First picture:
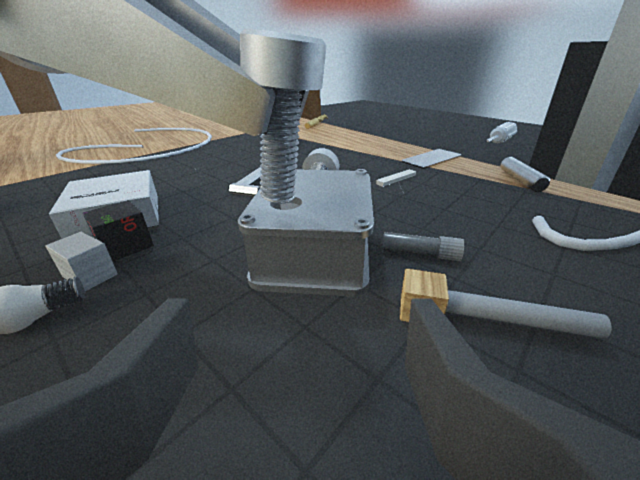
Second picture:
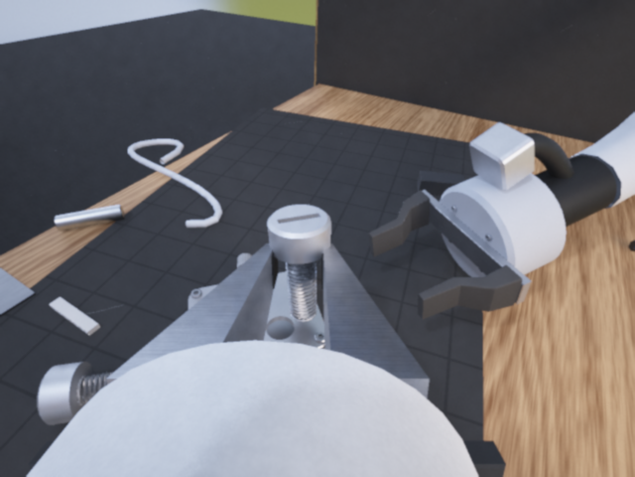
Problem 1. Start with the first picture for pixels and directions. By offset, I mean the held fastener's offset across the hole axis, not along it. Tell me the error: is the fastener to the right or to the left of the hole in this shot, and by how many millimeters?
To the left, 3.8 millimeters
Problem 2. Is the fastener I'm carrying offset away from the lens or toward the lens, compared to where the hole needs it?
It's offset toward the lens.
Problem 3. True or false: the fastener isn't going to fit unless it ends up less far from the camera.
False
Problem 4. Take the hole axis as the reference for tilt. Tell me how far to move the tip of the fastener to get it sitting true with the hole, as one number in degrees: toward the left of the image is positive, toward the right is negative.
-7°
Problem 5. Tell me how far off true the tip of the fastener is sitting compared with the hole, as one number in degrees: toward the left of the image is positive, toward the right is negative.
7°
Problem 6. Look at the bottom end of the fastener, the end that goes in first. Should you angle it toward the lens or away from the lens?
toward
